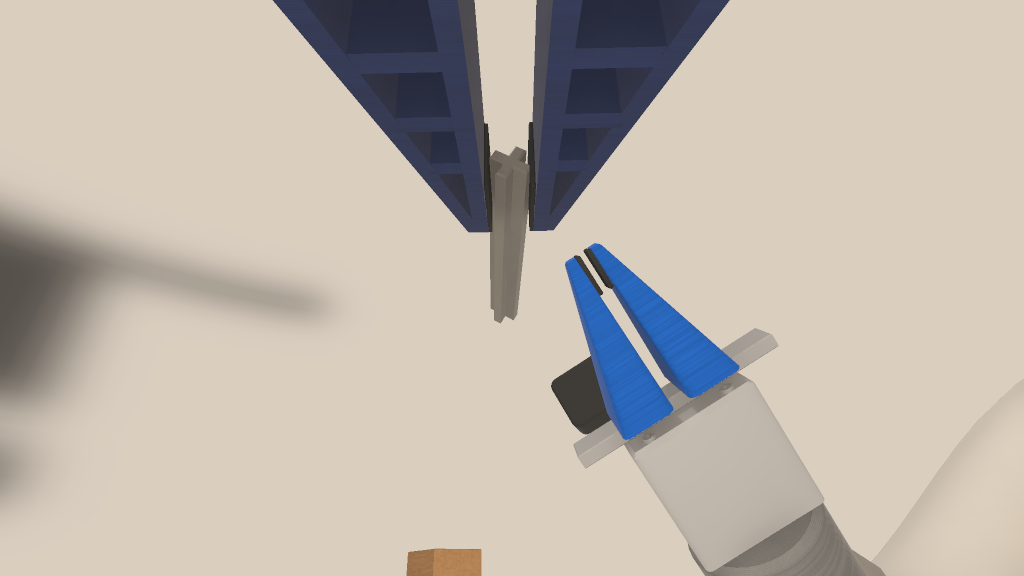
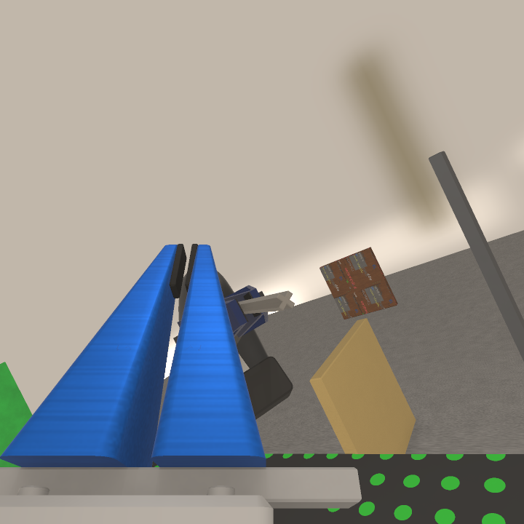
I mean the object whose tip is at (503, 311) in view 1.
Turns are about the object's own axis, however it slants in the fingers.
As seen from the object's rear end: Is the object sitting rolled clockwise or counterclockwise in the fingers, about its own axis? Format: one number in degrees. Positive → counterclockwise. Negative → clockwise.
-30
